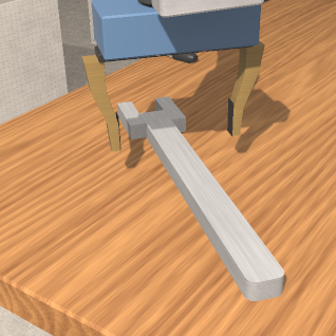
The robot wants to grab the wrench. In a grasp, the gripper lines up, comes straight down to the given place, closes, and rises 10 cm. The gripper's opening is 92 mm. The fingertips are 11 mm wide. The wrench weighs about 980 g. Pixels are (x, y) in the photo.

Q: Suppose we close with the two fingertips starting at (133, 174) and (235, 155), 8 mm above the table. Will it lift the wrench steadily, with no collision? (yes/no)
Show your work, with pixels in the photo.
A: Way in: clear.
The fingers overlap it by 7 mm from their tips.
Width at the pads: 25 mm
Once gripped, the pads press on it head-on.
Weight: about 980 g
Center of mass: (184, 165), 1 mm horizontally from the middle of where it's gripped
The pads can hold that.
Answer: yes
